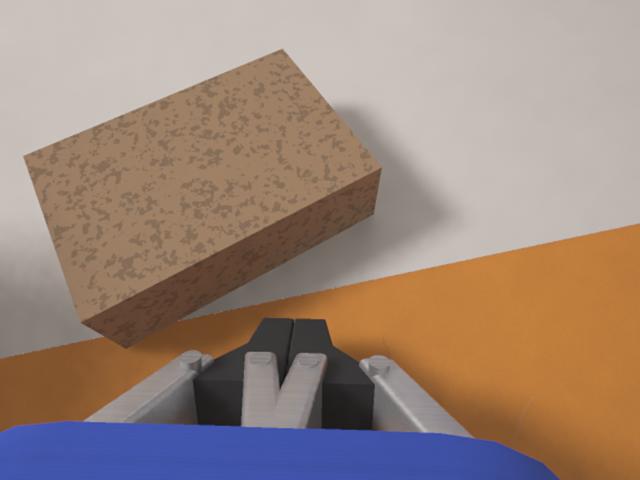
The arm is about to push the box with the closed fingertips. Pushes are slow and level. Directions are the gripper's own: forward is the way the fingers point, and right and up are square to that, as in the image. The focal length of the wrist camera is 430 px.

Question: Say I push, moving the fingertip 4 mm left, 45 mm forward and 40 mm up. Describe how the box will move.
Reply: It slides, and turns counterclockwise by about 25° (seen from above).

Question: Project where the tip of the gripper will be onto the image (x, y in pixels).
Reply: (294, 166)

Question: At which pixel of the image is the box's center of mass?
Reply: (210, 187)

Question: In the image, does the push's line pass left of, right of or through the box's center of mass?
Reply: Right of it

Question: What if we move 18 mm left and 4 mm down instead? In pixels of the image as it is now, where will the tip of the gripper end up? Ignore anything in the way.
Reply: (228, 357)

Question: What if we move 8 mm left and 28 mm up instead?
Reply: (262, 251)
